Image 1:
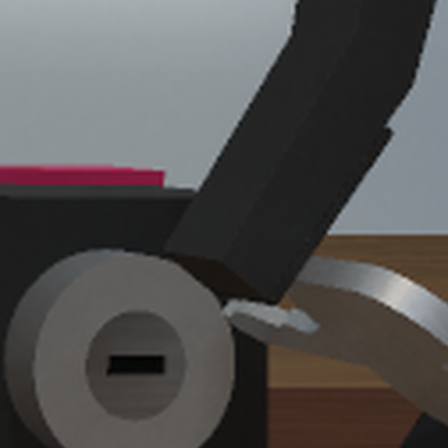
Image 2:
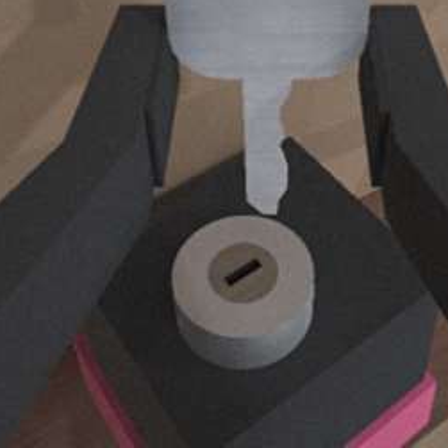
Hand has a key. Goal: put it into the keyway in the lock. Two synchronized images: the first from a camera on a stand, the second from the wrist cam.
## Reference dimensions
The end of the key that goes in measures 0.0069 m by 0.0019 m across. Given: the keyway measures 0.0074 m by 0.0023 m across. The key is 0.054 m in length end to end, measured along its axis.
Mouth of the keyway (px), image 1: [136, 365]
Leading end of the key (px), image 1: [232, 313]
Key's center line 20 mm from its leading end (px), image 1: [319, 332]
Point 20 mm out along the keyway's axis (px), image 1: [208, 386]
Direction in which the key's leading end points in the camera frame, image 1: [-0.33, 0.05, 0.94]
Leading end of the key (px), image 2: [269, 209]
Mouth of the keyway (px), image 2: [243, 272]
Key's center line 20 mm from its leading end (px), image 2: [268, 116]
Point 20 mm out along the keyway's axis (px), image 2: [239, 199]
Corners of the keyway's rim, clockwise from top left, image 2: [222, 278], [255, 257], [262, 266], [229, 287]
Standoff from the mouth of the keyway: 0.026 m
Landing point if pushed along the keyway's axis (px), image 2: [270, 305]
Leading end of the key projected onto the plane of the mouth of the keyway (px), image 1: [137, 292]
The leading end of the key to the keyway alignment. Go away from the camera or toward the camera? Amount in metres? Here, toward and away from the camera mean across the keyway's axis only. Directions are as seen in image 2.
Away, 0.007 m
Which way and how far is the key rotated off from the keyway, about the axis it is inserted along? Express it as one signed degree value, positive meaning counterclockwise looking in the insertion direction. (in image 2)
-37°
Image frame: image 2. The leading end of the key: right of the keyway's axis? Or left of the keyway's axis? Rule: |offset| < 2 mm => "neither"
Right
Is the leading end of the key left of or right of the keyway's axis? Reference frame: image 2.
Right
